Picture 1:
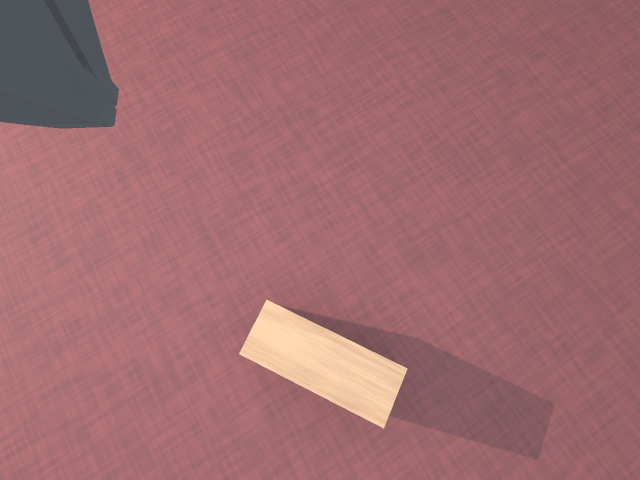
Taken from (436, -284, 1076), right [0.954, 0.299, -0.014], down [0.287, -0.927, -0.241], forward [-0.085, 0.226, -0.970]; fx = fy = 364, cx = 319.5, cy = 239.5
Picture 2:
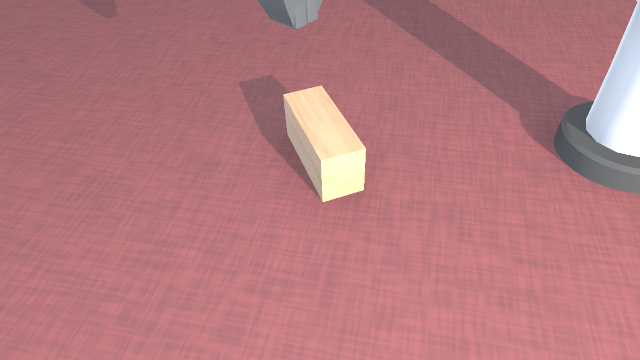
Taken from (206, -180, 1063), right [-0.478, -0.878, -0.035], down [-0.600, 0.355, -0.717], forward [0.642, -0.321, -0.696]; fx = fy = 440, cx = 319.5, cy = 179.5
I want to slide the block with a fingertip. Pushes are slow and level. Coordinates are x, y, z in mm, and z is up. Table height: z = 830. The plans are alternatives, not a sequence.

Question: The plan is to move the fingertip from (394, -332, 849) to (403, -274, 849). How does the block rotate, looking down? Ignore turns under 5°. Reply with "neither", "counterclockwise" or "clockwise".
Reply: clockwise

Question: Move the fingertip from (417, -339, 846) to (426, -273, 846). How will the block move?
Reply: It slides, and turns clockwise by about 60° (seen from above).

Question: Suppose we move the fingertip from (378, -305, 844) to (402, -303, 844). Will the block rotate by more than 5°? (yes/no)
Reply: no

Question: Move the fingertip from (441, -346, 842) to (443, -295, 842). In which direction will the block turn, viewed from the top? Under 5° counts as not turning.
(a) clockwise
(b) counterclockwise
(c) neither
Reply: b

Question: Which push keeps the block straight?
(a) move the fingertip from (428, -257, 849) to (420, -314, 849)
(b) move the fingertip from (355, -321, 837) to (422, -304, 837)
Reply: (b)

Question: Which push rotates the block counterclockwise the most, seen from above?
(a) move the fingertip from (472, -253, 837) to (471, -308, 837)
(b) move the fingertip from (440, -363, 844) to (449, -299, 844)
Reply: (b)
